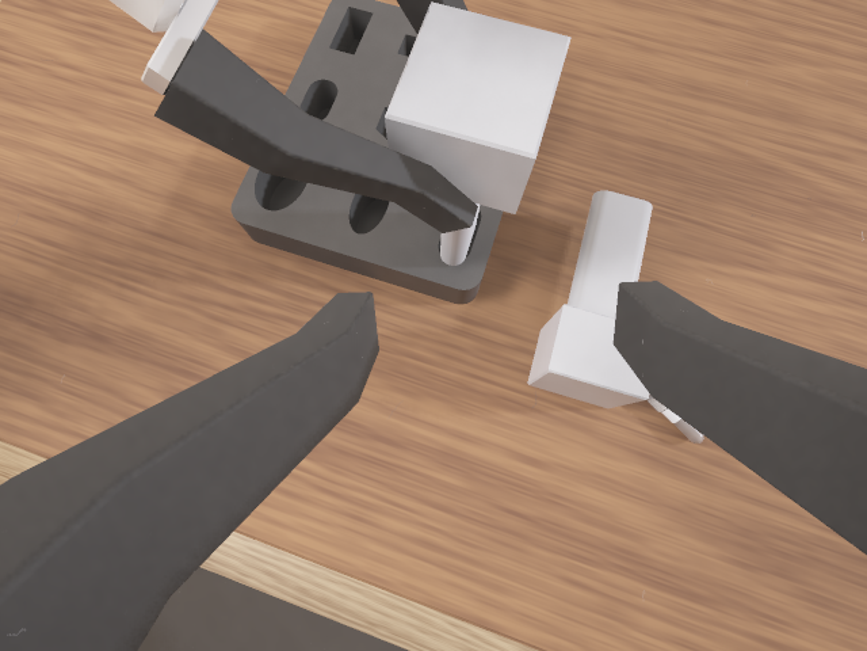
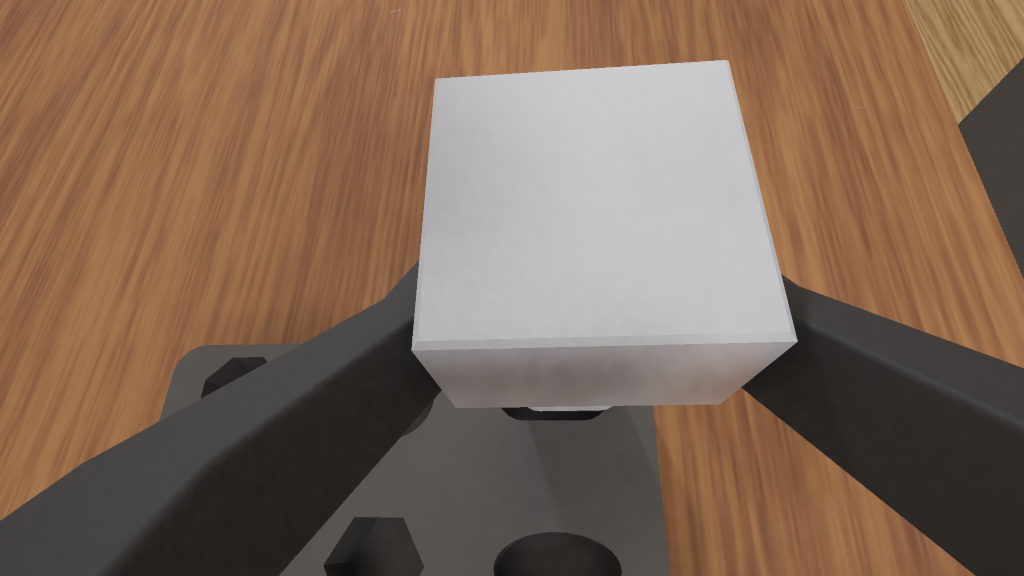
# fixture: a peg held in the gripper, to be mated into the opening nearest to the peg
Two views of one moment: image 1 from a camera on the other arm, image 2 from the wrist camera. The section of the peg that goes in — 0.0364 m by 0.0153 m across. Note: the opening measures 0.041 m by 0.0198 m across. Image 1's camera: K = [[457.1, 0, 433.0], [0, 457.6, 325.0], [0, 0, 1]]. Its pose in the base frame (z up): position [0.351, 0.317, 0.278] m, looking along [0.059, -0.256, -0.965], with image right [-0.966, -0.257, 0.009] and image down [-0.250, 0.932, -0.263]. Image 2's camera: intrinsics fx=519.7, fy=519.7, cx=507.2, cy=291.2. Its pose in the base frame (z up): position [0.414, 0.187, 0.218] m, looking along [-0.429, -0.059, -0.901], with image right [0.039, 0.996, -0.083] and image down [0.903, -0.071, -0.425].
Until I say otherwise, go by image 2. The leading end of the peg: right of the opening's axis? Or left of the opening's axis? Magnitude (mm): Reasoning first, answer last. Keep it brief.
Tip at [569, 389], opening at [552, 393]
Gap along the axis ≈ 2.9 mm
Pushed straight in, it lands at [569, 391]
Its miss has a component of 16.3 px right
Scale that way ≈ 2.71 px/mm
Offset = 16.3 / 2.71 = 6.0 mm
So: 6.0 mm right
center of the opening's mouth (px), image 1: [460, 231]
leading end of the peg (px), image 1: [458, 238]
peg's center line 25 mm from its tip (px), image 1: [461, 217]
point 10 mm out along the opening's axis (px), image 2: [552, 386]
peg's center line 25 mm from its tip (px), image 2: [570, 370]
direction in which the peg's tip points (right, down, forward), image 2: [0.08, 0.42, 0.90]
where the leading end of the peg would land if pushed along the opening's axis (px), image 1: [458, 240]
